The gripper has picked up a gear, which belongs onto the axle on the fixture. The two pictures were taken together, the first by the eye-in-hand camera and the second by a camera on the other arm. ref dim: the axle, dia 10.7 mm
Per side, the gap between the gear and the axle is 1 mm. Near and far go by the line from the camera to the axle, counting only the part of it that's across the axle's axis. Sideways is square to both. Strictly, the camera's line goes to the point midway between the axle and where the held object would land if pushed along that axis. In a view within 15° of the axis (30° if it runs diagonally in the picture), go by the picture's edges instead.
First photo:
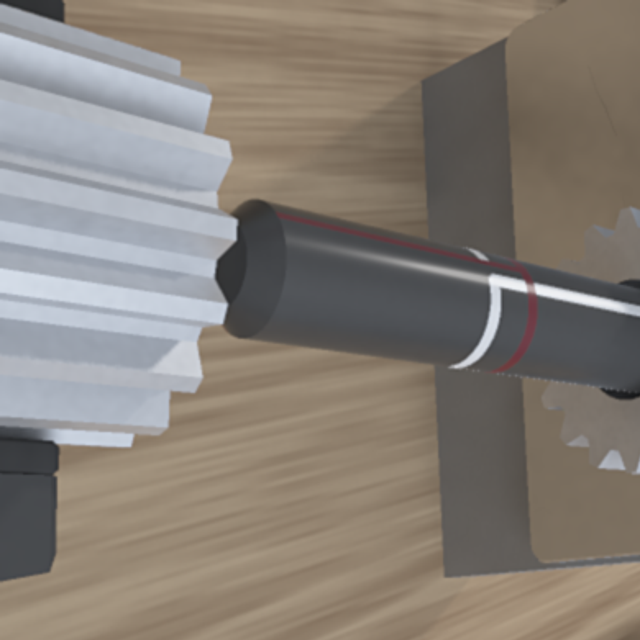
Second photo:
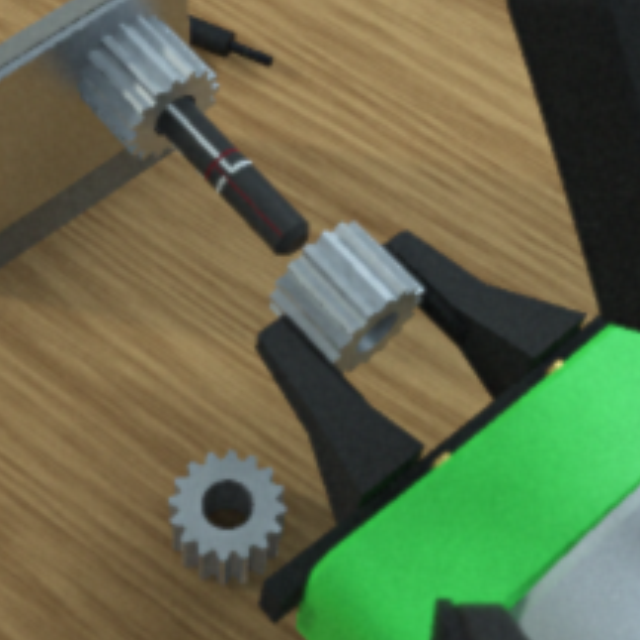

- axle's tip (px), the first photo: (223, 264)
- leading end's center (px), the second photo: (315, 266)
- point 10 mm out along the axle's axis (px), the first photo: (88, 239)
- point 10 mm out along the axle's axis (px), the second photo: (326, 274)
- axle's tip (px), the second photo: (297, 244)
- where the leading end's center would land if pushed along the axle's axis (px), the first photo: (213, 268)
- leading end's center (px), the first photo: (132, 253)

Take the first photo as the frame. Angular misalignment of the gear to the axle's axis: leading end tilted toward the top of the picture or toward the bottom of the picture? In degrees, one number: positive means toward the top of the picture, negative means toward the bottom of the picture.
0
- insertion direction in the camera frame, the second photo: [-0.61, -0.67, 0.42]
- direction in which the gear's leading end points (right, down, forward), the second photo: [-0.62, -0.66, 0.42]
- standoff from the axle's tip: 0.0062 m

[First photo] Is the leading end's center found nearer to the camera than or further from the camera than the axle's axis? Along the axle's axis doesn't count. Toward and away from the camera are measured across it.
further

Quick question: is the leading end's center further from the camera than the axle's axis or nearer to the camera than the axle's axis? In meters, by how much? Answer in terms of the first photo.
0.0014 m further
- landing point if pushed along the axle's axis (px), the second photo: (297, 247)
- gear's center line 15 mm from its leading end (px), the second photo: (358, 311)
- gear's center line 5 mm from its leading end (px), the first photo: (61, 240)

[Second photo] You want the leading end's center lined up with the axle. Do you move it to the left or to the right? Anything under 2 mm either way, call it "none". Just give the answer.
none

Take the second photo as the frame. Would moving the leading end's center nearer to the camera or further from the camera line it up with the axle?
nearer

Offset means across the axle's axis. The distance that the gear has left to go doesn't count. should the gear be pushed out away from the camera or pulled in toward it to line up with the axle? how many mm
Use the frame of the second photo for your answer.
pulled in toward the camera, 1.3 mm
